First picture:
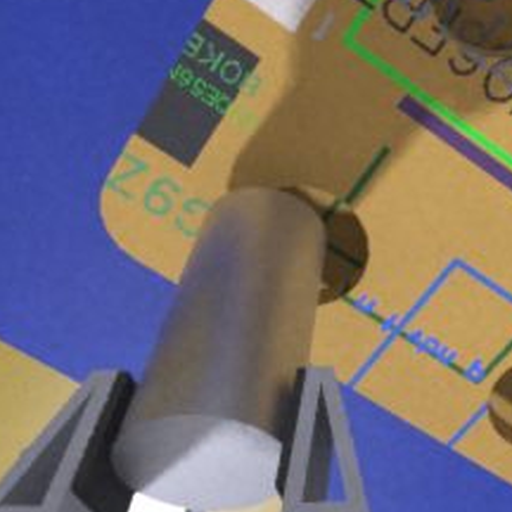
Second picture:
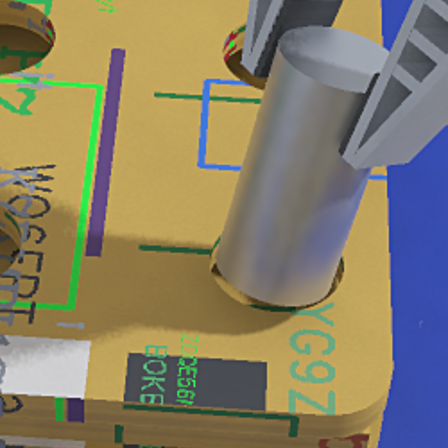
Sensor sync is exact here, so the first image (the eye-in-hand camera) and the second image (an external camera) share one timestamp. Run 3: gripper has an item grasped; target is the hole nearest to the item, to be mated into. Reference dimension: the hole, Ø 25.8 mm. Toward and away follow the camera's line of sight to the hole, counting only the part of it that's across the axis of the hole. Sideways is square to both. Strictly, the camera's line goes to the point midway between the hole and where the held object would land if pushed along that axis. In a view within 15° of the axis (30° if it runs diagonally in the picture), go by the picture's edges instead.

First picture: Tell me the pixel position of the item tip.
(265, 236)
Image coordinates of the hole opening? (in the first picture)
(302, 248)
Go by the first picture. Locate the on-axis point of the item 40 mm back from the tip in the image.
(213, 432)
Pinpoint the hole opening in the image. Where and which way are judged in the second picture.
(276, 261)
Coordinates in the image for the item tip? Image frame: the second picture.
(273, 269)
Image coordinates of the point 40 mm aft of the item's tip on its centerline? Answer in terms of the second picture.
(333, 83)
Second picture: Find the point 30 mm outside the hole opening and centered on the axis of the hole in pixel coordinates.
(290, 145)
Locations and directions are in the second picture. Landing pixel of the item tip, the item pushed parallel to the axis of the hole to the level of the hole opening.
(271, 289)
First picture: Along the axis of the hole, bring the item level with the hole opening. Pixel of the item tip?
(272, 224)
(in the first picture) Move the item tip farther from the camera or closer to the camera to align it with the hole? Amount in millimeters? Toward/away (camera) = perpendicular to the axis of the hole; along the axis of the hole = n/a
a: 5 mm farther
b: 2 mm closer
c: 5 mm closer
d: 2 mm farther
d
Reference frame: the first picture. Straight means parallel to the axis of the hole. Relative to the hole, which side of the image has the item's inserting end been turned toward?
Left
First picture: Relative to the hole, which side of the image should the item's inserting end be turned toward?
Right
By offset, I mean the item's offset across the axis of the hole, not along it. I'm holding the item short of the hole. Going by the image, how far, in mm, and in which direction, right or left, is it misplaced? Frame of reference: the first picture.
7 mm, left
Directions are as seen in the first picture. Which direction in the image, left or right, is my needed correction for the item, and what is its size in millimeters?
Right, 7 mm
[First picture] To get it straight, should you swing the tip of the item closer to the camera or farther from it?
farther
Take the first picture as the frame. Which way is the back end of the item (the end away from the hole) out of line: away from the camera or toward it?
Away from the camera
